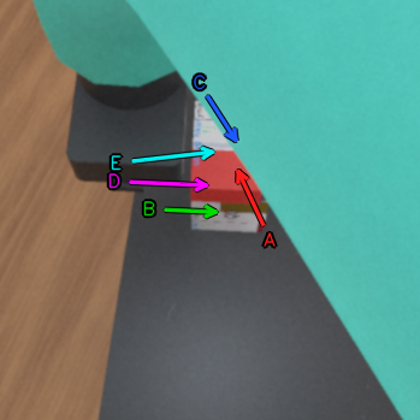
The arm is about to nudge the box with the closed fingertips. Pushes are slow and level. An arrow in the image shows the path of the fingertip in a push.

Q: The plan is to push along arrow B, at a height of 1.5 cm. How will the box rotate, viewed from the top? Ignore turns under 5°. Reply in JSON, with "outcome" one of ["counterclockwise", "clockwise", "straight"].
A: {"outcome": "counterclockwise"}
